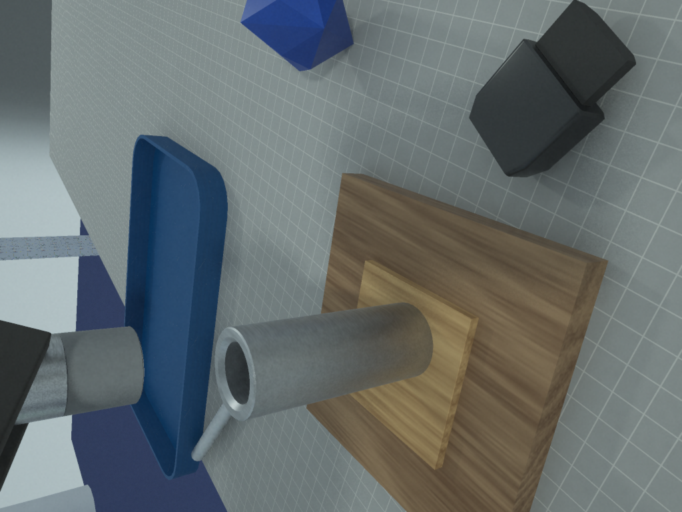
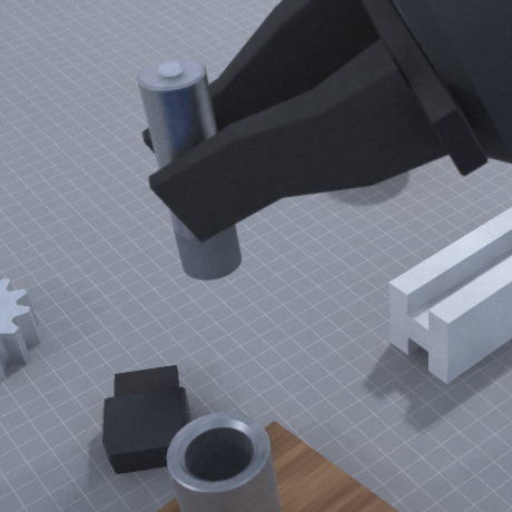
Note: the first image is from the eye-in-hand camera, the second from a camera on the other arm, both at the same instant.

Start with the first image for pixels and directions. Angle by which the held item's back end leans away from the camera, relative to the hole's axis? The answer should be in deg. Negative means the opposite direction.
-2
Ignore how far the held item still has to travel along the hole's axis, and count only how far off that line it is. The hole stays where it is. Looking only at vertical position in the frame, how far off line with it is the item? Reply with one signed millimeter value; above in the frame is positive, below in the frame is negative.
+5.9 mm
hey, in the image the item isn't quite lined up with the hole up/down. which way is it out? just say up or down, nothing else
up
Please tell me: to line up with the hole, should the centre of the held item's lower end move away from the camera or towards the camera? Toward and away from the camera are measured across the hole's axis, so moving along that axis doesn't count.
Away
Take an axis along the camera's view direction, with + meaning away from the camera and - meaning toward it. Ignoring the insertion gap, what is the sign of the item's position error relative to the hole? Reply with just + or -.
-
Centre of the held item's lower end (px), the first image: [133, 364]
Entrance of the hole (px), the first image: [232, 373]
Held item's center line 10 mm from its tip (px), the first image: [74, 372]
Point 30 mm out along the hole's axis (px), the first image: [114, 397]
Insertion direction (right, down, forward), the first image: [0.81, -0.06, 0.59]
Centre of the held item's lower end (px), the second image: [212, 263]
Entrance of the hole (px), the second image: [218, 449]
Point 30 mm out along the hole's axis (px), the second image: [198, 362]
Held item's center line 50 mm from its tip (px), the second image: [171, 72]
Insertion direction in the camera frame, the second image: [0.02, 0.73, 0.68]
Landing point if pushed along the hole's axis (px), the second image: [231, 358]
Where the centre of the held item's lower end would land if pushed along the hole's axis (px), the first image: [284, 339]
